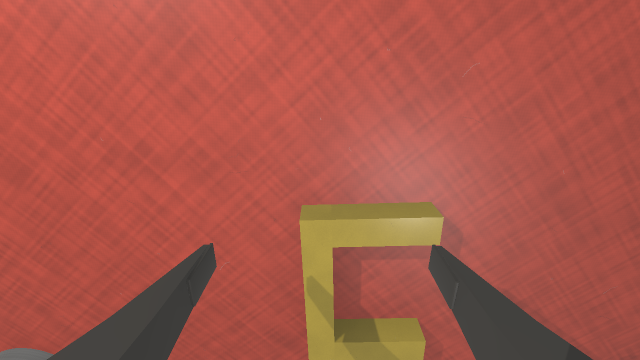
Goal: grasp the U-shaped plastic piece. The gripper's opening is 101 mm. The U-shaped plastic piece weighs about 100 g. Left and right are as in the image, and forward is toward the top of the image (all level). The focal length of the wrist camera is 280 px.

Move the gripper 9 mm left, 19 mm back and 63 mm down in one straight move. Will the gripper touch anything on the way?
Yes.

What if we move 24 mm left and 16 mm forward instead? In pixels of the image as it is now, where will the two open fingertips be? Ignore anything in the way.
[158, 225] and [382, 226]

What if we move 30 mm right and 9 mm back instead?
[279, 271] and [489, 272]

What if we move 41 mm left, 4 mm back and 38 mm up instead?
[61, 330] and [348, 332]

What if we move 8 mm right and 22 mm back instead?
[237, 292] and [439, 293]

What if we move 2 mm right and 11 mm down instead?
[227, 241] and [426, 242]

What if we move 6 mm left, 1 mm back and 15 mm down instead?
[213, 239] and [407, 240]

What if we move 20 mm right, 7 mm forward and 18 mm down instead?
[264, 222] and [458, 224]
